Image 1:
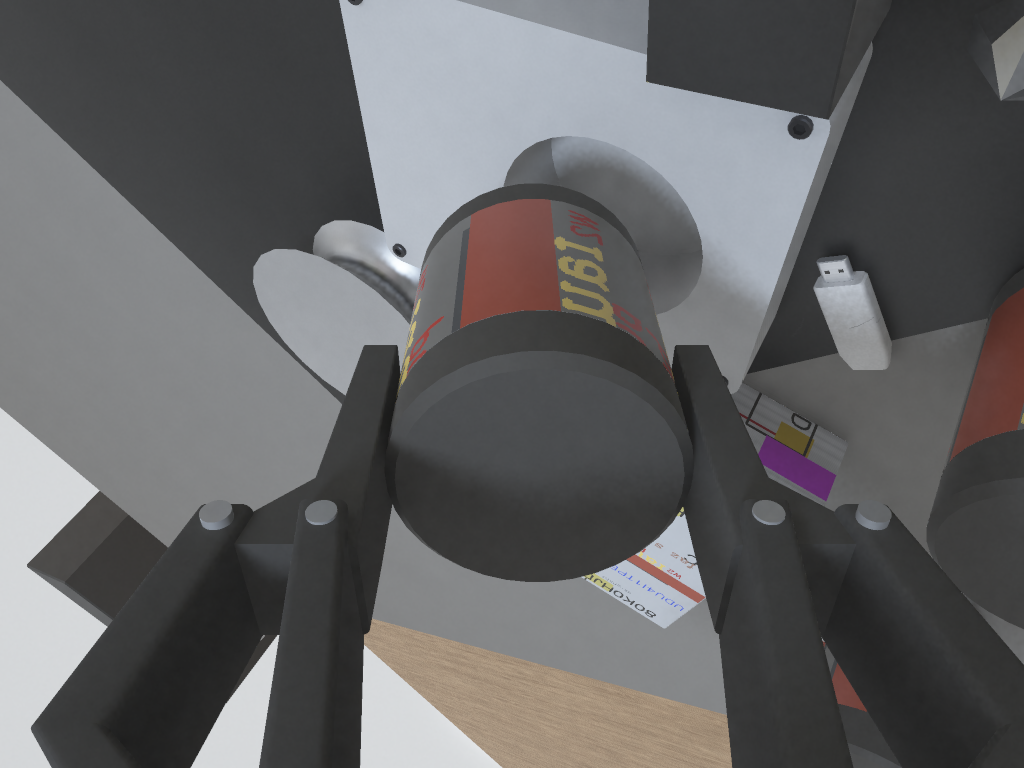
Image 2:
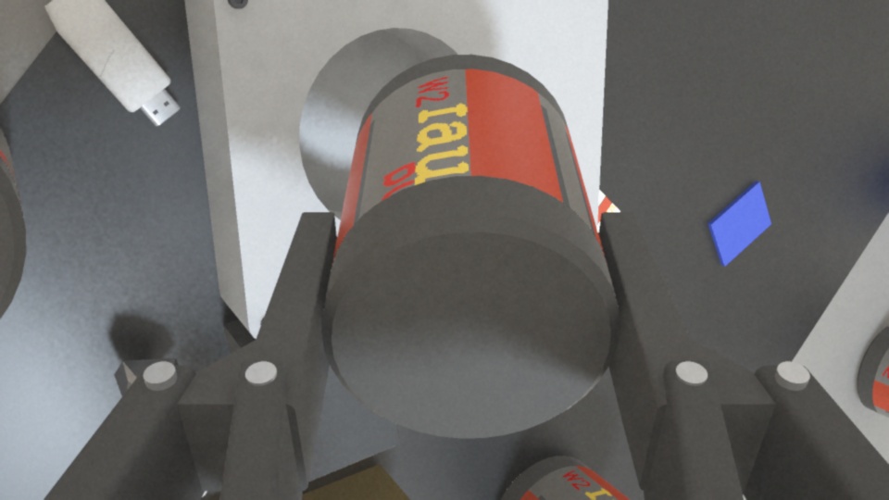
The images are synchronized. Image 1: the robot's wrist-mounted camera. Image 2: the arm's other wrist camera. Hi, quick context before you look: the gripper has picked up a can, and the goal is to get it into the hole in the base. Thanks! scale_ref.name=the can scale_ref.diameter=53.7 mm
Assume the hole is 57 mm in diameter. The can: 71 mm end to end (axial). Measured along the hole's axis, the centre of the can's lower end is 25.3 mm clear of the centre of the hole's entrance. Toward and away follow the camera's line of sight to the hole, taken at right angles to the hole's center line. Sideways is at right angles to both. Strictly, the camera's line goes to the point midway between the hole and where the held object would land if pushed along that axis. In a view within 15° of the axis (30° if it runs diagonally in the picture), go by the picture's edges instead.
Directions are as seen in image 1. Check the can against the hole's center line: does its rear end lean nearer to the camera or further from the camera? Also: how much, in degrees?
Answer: 29° nearer

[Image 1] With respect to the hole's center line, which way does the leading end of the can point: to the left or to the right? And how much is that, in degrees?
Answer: 19° left

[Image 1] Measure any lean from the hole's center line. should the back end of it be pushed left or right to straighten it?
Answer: left
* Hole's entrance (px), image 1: (597, 234)
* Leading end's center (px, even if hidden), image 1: (531, 285)
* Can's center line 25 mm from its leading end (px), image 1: (533, 341)
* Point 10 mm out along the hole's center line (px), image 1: (580, 258)
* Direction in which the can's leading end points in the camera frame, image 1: [0.00, -0.59, 0.81]
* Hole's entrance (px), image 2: (398, 135)
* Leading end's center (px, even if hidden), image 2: (463, 152)
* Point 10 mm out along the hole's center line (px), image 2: (414, 140)
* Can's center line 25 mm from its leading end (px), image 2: (465, 206)
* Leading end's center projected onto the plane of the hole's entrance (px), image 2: (416, 137)
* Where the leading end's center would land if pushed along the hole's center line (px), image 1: (578, 222)
